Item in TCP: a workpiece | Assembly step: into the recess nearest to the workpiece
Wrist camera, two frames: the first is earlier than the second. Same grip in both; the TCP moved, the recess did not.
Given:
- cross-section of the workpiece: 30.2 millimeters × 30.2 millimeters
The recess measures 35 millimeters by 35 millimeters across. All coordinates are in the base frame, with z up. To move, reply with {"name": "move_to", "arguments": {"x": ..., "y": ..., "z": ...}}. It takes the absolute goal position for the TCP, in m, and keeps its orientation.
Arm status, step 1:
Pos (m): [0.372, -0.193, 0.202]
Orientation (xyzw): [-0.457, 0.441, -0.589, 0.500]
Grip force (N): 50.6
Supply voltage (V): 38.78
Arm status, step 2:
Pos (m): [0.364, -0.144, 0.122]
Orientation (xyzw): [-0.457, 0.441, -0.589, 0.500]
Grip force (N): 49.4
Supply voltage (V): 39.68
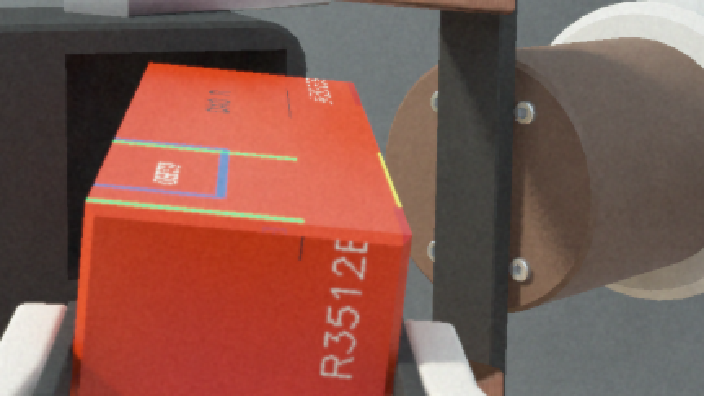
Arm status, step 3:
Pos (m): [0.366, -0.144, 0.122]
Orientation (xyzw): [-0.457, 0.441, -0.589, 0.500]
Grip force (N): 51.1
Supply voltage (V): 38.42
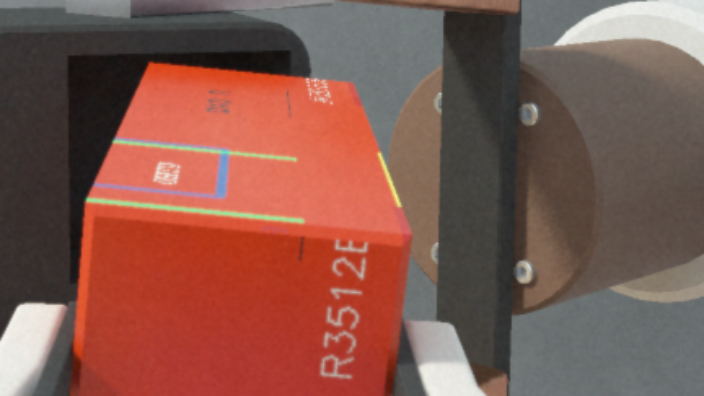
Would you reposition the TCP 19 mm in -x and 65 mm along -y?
{"name": "move_to", "arguments": {"x": 0.347, "y": -0.209, "z": 0.122}}
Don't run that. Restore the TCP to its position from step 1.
{"name": "move_to", "arguments": {"x": 0.372, "y": -0.193, "z": 0.202}}
